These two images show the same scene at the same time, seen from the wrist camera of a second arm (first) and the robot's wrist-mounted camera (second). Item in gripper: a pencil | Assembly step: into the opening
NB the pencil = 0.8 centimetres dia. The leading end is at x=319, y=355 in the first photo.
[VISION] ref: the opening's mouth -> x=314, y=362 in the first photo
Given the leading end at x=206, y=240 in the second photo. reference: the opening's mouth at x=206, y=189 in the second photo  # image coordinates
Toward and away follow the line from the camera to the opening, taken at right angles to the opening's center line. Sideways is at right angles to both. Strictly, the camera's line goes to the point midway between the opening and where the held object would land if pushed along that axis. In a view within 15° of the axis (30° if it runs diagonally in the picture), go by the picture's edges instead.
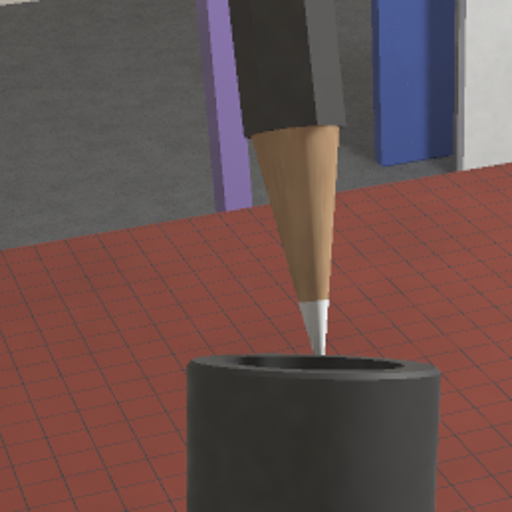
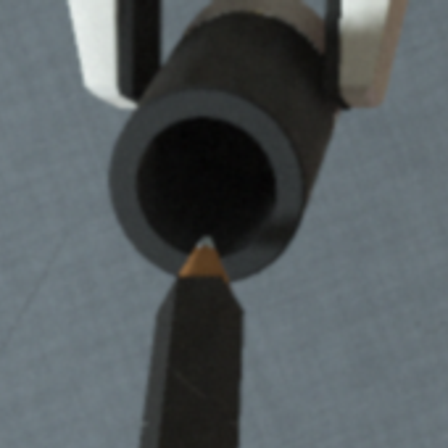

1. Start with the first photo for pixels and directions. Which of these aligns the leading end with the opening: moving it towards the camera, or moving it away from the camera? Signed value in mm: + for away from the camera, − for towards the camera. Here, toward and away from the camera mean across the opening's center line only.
-5.0

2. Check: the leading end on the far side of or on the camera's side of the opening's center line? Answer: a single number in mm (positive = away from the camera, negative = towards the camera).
5.0
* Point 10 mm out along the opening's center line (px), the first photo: x=317, y=227
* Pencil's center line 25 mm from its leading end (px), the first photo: x=283, y=23
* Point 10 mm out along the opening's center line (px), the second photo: x=187, y=226
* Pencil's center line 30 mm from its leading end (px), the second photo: x=195, y=373
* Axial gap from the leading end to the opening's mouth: 0.2 mm
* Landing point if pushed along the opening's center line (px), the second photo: x=206, y=239
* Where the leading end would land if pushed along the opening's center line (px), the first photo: x=319, y=358
